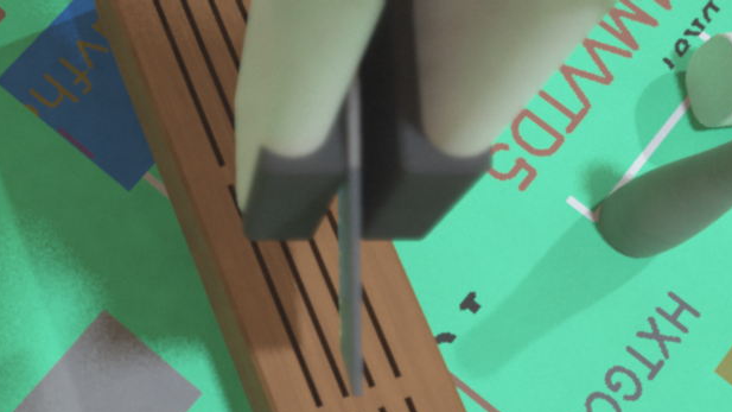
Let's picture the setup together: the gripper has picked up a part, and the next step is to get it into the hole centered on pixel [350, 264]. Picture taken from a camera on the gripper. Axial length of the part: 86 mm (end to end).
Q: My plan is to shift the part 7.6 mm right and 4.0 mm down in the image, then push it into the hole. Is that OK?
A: Not yet. Tilt the part's top 11 degrees right and 11 degrees up in the image, pivoting on its bottom. Roll it 20 degrees counterclockwise, as seen from its top. Then make that move, and slide it straight in.
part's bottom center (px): (340, 212)
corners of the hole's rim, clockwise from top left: (303, 161), (309, 159), (400, 372), (394, 375)
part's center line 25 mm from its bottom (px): (342, 194)
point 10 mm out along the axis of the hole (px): (361, 252)
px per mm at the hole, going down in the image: 4.3
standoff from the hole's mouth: 25.8 mm
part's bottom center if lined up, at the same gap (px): (379, 231)
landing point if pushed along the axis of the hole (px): (316, 247)
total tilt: 16 degrees
